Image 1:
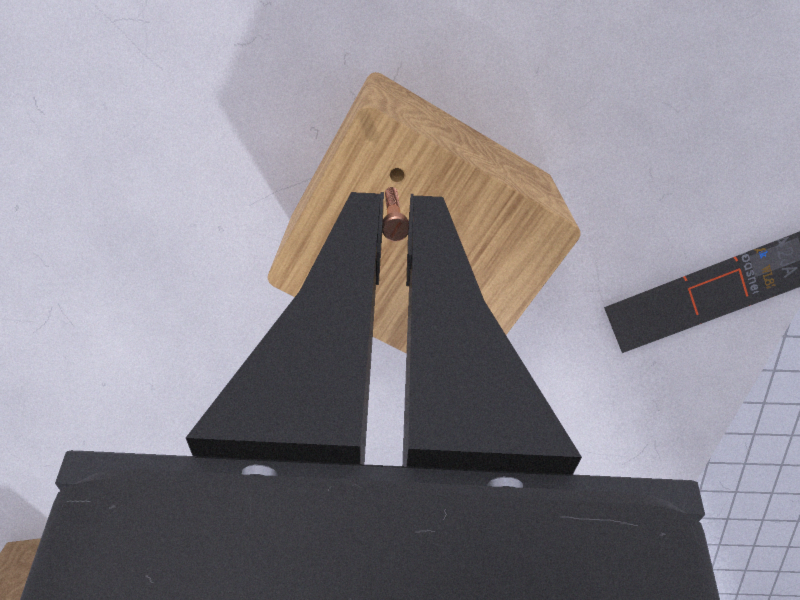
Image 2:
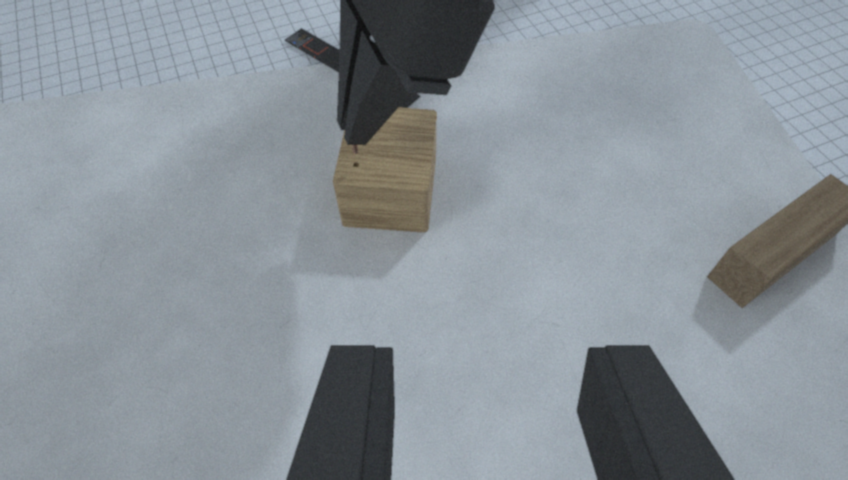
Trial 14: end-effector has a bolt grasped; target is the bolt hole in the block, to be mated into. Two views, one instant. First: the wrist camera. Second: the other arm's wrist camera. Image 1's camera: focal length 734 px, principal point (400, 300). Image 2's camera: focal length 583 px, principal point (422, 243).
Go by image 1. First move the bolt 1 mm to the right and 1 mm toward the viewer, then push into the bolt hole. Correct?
Not yet. Swing the bolt's rear end 4° to the left and 3° toward the viewer, pivoting on its tip. Then make that move, and slide it straight in.
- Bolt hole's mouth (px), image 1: (397, 175)
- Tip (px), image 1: (391, 192)
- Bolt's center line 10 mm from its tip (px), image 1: (393, 210)
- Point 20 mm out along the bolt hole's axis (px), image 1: (395, 204)
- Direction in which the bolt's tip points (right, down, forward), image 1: [-0.06, -0.52, 0.85]
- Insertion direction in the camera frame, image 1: [0.01, -0.46, 0.89]
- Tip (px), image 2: (355, 152)
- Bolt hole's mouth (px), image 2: (356, 164)
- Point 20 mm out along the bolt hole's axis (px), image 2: (352, 139)
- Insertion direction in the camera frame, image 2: [0.01, 0.55, 0.84]
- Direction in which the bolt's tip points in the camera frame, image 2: [-0.02, 0.62, 0.78]
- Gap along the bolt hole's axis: 11 mm
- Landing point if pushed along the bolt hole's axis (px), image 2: (357, 165)
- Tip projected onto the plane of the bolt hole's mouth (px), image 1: (392, 177)
